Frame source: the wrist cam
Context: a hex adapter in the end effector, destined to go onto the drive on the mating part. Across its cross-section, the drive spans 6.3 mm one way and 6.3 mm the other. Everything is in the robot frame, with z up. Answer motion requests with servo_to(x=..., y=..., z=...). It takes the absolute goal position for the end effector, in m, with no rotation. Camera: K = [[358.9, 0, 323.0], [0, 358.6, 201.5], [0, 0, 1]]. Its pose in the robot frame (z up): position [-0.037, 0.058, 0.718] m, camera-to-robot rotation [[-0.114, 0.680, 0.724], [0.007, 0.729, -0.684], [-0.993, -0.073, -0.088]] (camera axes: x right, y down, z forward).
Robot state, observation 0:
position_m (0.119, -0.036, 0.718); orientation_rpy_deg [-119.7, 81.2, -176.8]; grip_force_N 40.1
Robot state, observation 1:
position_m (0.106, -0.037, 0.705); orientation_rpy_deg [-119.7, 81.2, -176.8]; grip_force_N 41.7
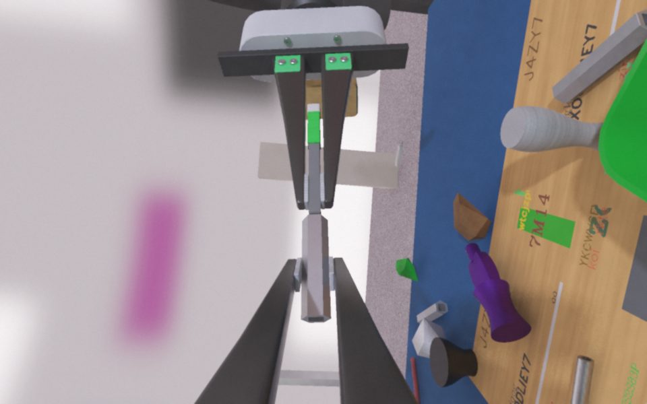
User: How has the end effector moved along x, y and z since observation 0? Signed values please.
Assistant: (-0.013, -0.001, -0.013)
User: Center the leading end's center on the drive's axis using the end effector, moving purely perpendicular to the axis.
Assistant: servo_to(x=0.106, y=-0.037, z=0.705)
